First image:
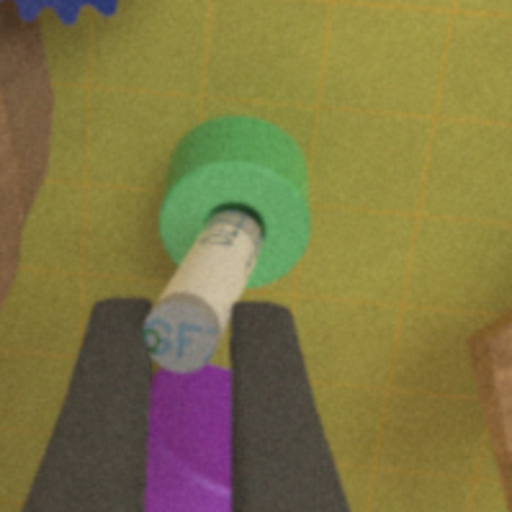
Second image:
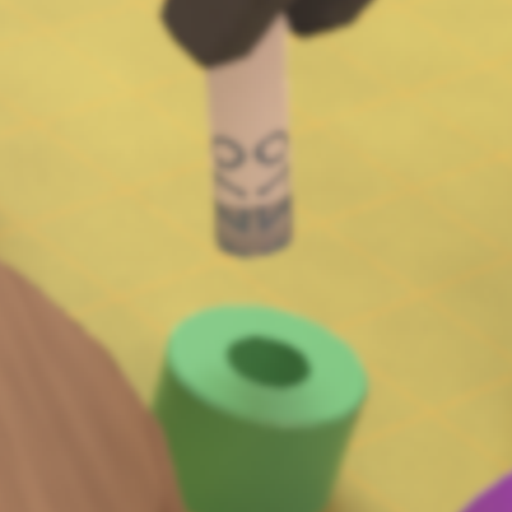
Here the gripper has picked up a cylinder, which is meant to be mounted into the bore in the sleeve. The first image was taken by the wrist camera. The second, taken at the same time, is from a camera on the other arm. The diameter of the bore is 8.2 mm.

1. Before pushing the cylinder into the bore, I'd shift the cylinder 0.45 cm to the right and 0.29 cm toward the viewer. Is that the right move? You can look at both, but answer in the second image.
Not yet. Tilt the cylinder's back end 17° to the right, pivoting on its tip. Then make that move, and slide it straight in.
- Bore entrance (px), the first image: (234, 229)
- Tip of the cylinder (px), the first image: (232, 240)
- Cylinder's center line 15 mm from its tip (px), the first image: (207, 285)
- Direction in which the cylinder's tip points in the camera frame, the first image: [0.24, -0.17, 0.96]
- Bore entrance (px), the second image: (268, 361)
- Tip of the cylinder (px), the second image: (254, 238)
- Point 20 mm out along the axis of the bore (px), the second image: (325, 176)
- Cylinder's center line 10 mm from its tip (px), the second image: (249, 138)
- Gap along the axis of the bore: 1.05 cm
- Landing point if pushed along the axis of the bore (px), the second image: (226, 332)
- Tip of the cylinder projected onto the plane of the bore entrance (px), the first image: (235, 193)
